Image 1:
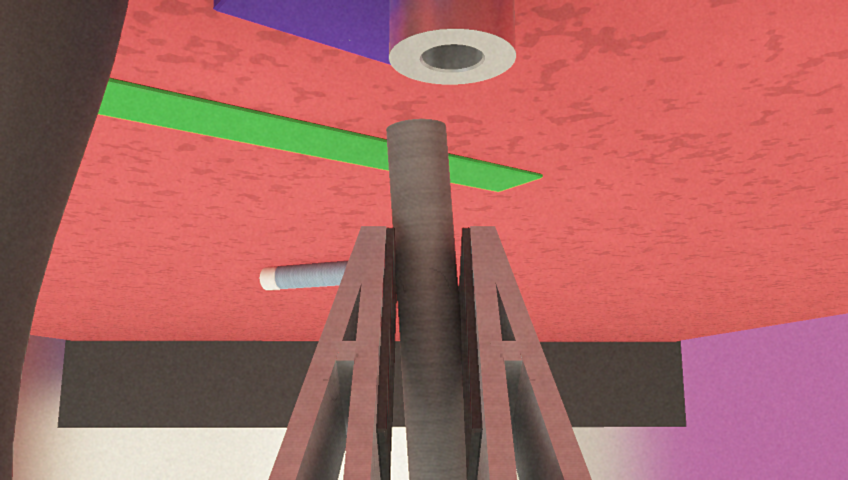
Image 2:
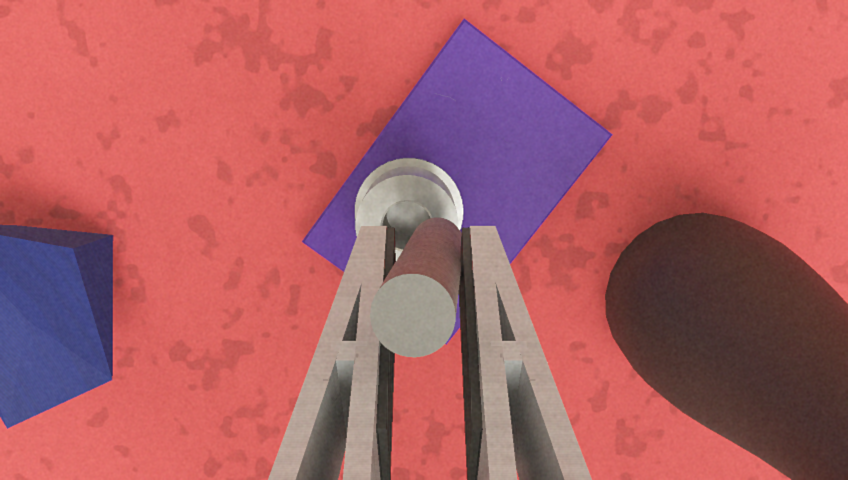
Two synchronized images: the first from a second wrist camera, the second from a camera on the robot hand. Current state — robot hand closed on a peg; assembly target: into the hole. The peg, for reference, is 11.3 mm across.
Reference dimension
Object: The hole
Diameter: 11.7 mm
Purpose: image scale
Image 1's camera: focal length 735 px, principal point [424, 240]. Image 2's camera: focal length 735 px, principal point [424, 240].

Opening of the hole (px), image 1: [452, 59]
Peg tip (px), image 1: [416, 127]
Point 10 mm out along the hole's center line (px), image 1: [452, 108]
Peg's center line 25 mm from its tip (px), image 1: [425, 259]
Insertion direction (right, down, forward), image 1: [0.00, -0.98, 0.19]
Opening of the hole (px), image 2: [407, 226]
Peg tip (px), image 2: [437, 243]
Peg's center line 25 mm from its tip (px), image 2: [430, 263]
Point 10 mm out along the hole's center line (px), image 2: [406, 234]
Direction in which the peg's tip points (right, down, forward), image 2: [0.07, -0.15, 0.99]
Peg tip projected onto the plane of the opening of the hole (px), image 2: [436, 230]
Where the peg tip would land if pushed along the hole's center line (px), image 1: [416, 56]

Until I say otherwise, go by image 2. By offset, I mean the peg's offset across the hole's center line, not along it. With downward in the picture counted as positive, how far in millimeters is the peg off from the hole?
+1.0 mm

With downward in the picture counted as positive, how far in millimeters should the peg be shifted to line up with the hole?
-1.0 mm

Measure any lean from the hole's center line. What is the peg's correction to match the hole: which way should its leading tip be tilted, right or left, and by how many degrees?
Left, 4.0 degrees

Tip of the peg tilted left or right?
Right

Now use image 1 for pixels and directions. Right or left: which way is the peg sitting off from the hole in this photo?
left

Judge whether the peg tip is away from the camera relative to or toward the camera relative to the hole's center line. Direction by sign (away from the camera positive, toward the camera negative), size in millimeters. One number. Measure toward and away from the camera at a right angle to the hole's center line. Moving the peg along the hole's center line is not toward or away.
-1.1

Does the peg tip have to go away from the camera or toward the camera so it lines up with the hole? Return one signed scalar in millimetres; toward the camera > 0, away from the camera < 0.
-1.1
